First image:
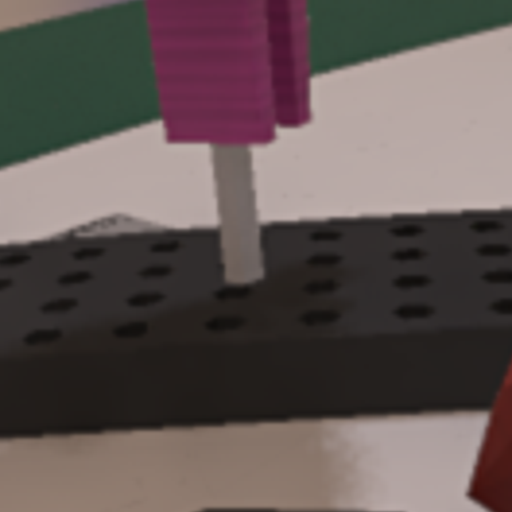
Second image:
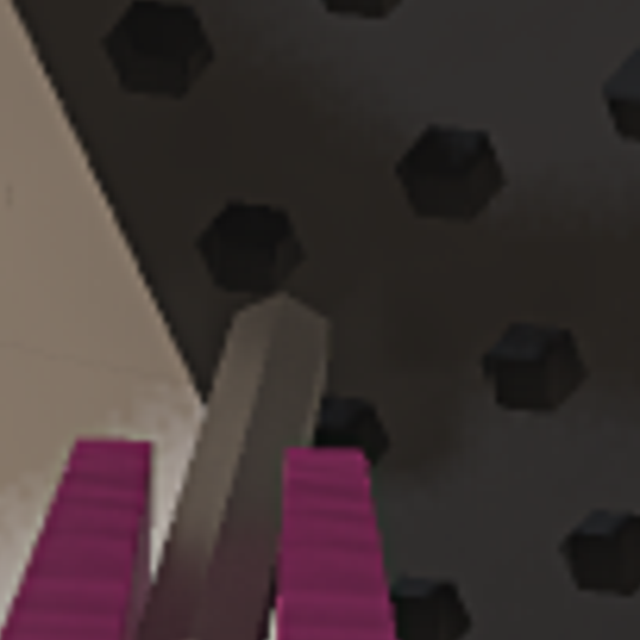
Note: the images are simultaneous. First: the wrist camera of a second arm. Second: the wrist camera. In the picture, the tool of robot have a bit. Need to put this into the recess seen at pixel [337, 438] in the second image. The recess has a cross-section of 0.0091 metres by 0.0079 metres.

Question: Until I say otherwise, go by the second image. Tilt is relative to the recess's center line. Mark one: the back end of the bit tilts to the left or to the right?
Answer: left
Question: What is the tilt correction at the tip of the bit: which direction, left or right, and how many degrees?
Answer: Left, 6°
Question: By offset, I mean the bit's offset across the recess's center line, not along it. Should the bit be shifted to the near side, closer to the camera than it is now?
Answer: No
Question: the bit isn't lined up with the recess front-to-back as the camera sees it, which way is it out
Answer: forward, toward the camera
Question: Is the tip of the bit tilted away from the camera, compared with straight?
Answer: No
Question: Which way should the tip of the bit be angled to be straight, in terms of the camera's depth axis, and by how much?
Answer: Away from the camera, 3°
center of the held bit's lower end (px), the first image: (244, 277)
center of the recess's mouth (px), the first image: (319, 317)
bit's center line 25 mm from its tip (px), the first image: (231, 157)
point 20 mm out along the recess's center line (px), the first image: (312, 219)
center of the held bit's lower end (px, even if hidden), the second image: (282, 338)
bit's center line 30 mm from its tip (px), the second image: (228, 543)
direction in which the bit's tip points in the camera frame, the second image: [0.15, -0.36, 0.92]
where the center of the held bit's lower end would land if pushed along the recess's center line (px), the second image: (284, 292)
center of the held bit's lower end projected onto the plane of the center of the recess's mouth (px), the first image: (249, 319)
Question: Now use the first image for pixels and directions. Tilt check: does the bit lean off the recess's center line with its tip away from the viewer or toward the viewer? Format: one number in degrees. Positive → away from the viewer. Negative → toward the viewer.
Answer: 6
